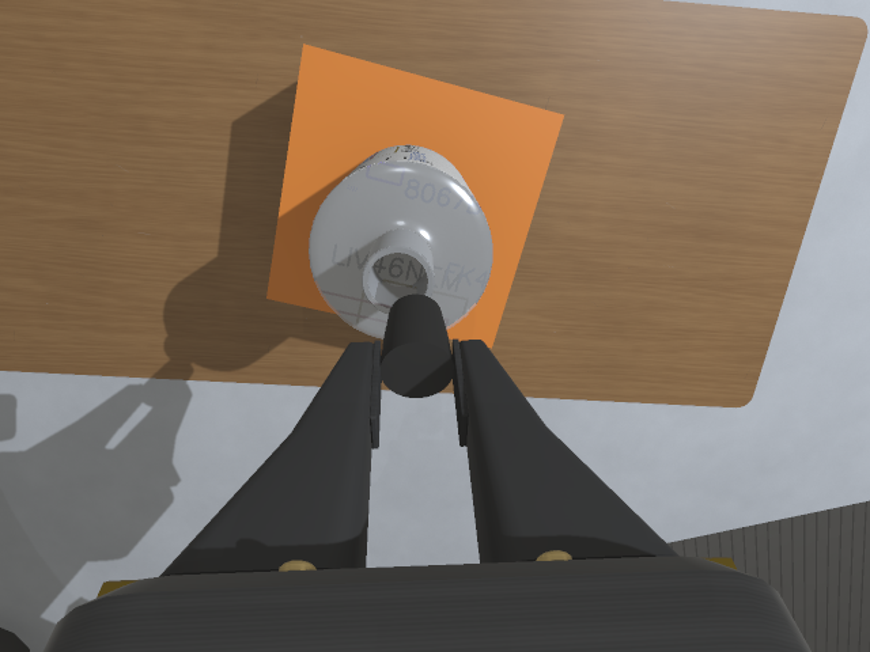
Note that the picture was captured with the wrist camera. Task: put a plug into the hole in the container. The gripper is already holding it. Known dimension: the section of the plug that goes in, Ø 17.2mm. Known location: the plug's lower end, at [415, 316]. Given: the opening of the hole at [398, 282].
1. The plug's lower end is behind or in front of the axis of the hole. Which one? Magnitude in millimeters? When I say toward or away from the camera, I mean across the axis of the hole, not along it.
6 mm behind
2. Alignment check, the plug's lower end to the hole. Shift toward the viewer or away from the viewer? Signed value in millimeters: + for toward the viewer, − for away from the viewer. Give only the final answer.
6
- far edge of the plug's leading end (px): [413, 337]
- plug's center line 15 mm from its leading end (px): [416, 350]
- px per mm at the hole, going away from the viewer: 3.3
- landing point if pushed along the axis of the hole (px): [415, 304]
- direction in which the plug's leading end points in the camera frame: [-0.05, -0.59, 0.80]
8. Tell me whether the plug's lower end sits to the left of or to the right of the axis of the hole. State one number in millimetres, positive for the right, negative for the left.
6
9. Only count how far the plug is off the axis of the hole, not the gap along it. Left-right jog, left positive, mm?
6 mm
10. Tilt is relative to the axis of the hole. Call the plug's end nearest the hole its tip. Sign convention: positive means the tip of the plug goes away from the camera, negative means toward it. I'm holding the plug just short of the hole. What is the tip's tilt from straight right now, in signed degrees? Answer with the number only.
-15
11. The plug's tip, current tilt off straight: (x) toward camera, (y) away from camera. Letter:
x
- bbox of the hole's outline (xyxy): [368, 253, 427, 310]
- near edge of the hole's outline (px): [400, 252]
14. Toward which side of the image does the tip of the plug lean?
Left
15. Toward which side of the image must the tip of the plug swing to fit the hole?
Right
